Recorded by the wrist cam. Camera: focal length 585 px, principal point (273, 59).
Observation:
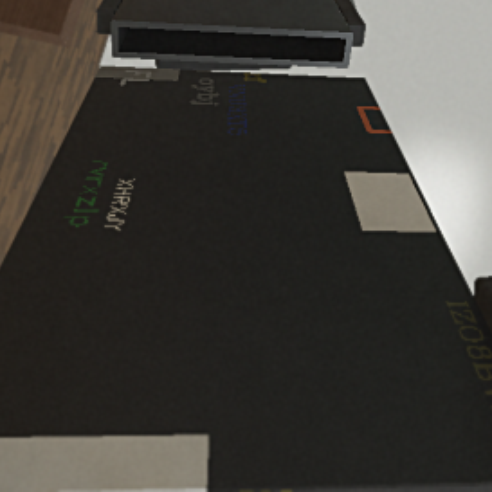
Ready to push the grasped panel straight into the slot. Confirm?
Yes. It's lined up and straight, so slide it straight in.
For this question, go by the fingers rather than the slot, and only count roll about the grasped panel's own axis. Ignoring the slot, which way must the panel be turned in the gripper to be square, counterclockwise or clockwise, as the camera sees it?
It must be turned counterclockwise in the gripper.
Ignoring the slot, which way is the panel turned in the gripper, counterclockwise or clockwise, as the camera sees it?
It's turned clockwise in the gripper.
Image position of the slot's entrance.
(233, 45)
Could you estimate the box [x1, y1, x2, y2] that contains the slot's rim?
[117, 26, 346, 62]
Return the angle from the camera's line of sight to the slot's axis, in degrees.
22 degrees
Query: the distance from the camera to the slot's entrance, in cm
16.1 cm
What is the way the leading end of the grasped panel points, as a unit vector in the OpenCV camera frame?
[-0.07, -0.40, 0.92]
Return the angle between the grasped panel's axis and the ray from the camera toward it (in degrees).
26 degrees
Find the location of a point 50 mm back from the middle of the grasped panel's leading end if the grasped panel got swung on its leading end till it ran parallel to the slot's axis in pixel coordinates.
(239, 222)
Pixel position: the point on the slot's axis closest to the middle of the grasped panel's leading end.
(234, 84)
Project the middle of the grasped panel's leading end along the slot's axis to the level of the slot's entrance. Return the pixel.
(233, 45)
